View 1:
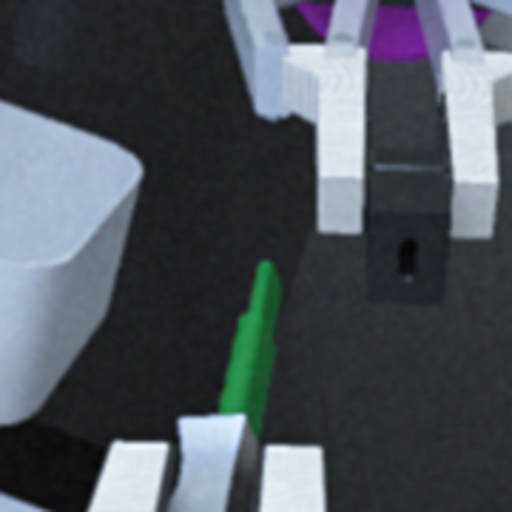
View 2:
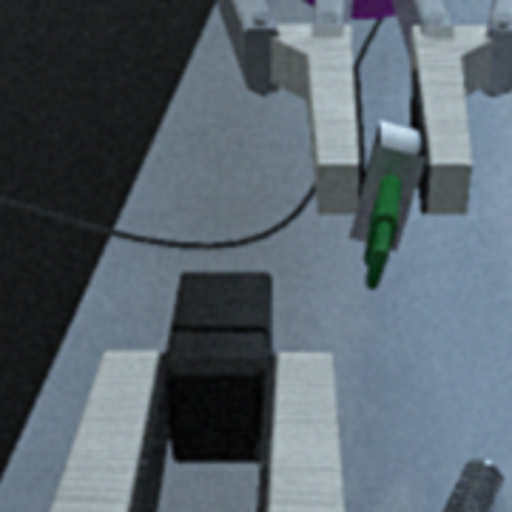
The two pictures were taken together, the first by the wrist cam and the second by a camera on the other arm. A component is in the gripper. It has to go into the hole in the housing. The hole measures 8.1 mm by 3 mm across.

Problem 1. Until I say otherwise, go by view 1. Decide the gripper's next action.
Tilt the component's tail end 5° to the right and 11° toward the viewer, pivoting on its leading end. Twist it 14° clockwise, as seen from its tail end. Move the component 23.6 mm to the right and 2.9 mm away from the viewer. Then slide it straight in.
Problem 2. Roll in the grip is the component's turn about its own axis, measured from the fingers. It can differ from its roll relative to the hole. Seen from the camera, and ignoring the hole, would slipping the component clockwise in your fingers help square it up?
Yes
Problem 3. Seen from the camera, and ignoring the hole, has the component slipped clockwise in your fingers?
No
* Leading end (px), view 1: (270, 276)
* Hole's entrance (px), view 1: (408, 259)
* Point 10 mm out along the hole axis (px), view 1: (409, 291)
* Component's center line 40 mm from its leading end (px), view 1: (229, 467)
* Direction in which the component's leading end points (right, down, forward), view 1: [0.11, -0.78, 0.62]
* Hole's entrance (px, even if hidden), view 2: (228, 323)
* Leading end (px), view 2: (376, 270)
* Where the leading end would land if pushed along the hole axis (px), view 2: (378, 309)
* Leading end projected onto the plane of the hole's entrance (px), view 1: (275, 239)
